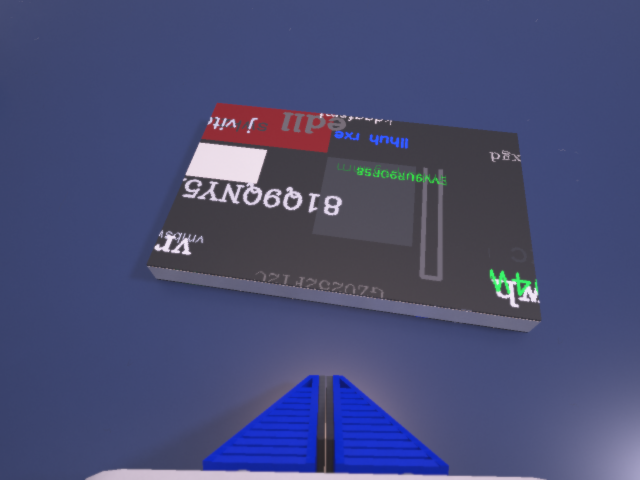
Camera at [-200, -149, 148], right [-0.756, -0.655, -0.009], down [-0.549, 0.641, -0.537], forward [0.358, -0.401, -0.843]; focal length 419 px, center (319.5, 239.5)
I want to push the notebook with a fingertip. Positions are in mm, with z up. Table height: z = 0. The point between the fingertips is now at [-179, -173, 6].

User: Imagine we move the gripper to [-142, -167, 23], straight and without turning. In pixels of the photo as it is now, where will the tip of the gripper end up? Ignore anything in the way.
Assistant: [223, 316]

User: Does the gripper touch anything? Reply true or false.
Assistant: false
